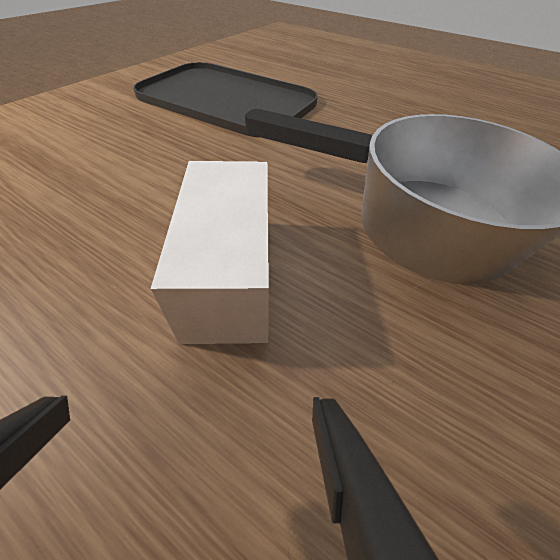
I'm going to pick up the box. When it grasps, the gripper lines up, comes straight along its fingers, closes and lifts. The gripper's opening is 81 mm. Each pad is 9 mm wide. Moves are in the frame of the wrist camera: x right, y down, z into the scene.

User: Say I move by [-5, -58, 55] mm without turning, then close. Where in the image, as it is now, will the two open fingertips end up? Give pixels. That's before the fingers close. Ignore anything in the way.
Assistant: [135, 248] and [291, 252]

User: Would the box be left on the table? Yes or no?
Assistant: Yes

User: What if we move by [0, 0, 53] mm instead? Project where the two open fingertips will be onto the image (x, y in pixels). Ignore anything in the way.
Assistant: [143, 363] and [301, 364]

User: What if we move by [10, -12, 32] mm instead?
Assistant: [144, 349] and [327, 352]
